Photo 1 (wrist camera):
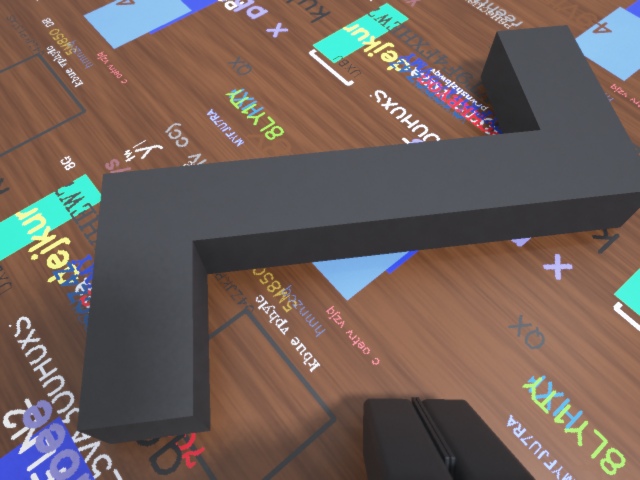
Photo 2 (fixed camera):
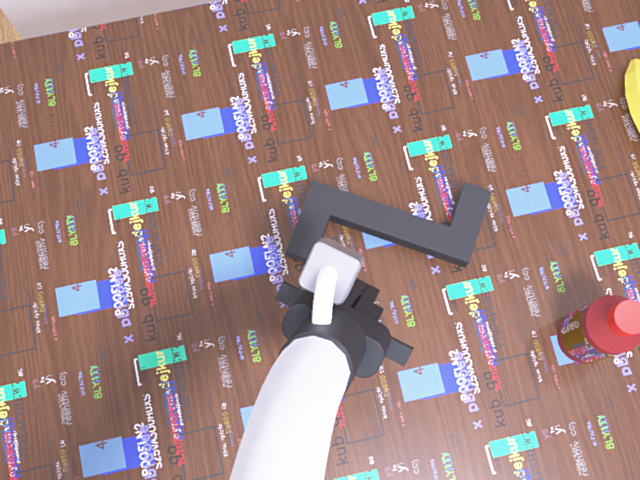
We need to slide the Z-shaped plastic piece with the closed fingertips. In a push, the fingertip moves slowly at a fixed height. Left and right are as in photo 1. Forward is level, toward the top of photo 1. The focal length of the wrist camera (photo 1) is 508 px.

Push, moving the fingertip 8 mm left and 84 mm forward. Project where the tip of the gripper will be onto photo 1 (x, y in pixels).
(370, 172)

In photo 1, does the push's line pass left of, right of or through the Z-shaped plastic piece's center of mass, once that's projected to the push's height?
Through it

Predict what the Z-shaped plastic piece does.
It slides along with almost no turn.

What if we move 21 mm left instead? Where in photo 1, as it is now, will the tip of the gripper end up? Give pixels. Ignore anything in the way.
(336, 427)
